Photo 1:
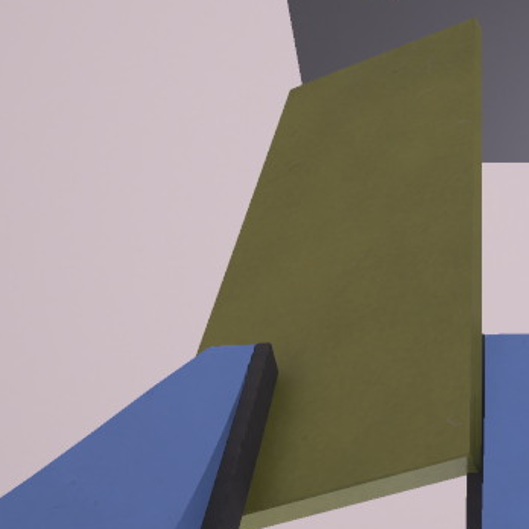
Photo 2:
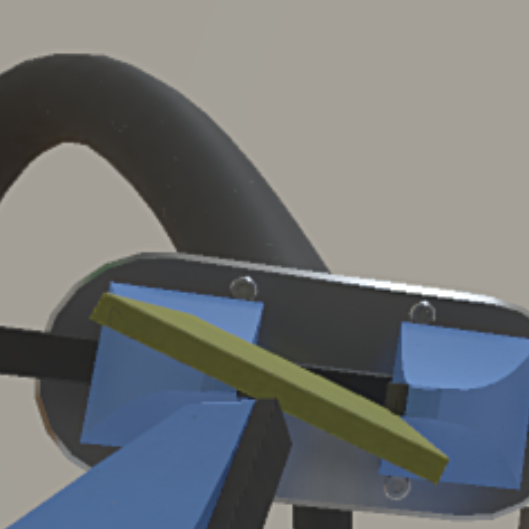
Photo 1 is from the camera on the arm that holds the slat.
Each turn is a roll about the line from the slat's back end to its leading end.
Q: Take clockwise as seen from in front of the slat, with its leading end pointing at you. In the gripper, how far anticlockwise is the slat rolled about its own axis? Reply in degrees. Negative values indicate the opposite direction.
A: -19
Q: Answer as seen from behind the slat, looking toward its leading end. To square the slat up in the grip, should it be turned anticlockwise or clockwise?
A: Clockwise
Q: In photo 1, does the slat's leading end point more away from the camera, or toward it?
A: Away
